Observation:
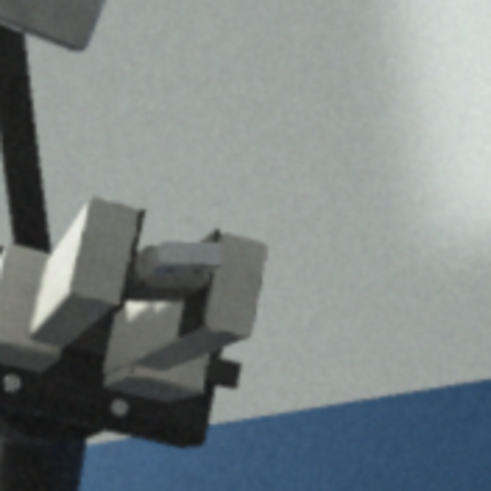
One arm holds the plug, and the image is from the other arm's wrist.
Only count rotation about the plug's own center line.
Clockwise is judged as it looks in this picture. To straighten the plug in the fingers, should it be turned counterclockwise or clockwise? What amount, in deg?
13 deg clockwise

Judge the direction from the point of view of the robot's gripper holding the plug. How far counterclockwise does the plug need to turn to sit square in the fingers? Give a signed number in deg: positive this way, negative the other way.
13

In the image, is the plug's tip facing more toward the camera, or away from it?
toward

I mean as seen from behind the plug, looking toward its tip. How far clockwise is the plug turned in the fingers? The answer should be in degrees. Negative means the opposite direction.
13
